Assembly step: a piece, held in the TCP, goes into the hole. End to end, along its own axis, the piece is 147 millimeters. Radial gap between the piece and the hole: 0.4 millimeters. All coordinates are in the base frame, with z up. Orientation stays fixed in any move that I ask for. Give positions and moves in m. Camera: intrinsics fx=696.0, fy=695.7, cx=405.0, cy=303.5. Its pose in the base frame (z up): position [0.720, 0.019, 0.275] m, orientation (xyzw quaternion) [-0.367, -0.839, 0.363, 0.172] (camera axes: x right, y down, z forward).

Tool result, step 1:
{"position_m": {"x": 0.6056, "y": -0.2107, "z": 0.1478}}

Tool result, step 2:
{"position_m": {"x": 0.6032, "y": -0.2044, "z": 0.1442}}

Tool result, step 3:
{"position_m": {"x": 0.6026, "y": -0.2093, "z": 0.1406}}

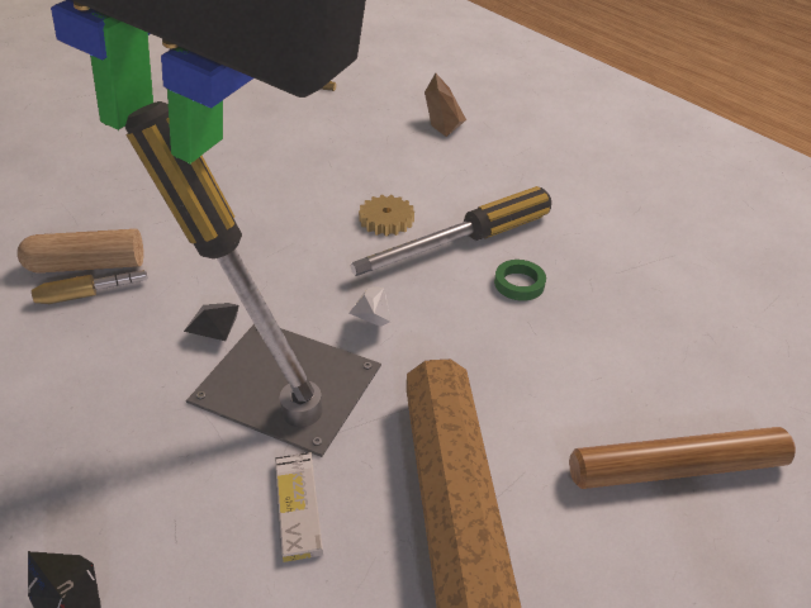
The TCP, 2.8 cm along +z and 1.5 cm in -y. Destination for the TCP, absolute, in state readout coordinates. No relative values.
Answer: {"x": 0.6026, "y": -0.2243, "z": 0.1686}

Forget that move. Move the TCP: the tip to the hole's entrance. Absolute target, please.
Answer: {"x": 0.6036, "y": -0.2130, "z": 0.1389}

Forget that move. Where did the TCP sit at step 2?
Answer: {"x": 0.6032, "y": -0.2044, "z": 0.1442}
